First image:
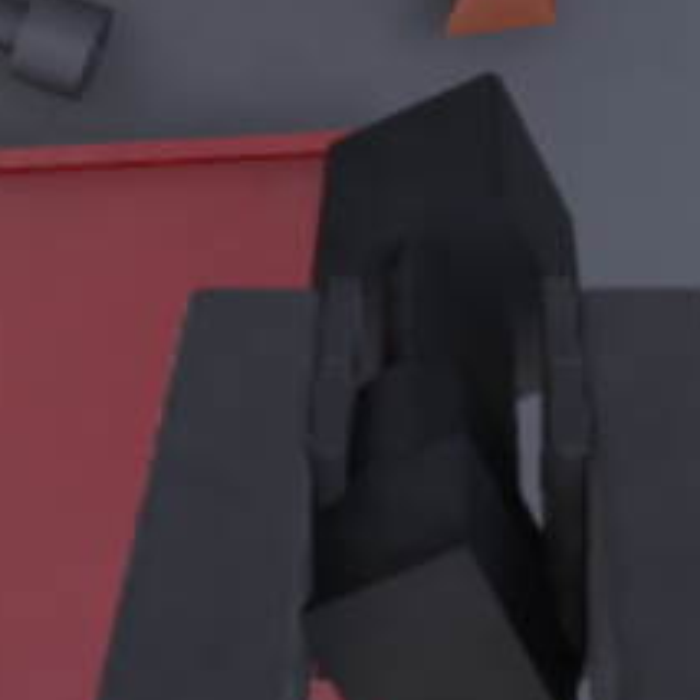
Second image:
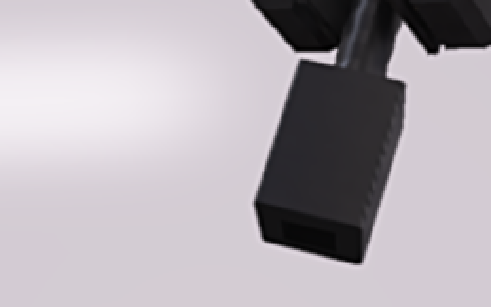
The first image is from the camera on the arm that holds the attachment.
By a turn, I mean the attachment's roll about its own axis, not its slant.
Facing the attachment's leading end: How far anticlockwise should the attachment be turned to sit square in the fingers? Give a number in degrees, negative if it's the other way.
25.7

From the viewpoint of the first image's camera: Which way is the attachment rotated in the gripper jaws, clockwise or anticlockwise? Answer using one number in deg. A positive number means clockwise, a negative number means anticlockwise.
-25.7

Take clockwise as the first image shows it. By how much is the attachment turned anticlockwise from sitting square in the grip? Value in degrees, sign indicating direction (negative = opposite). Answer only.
25.7

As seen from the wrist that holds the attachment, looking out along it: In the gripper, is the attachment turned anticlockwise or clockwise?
Anticlockwise
